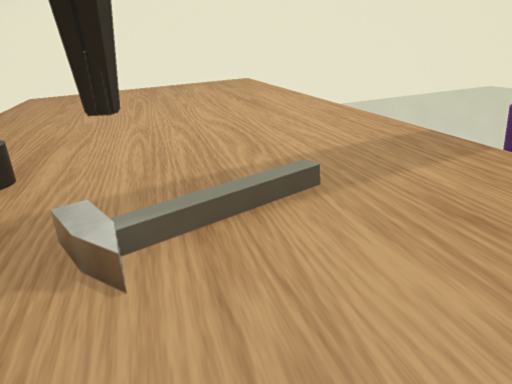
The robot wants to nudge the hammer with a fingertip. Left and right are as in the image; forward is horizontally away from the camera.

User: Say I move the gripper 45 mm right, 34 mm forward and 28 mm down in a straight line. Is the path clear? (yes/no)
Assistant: yes
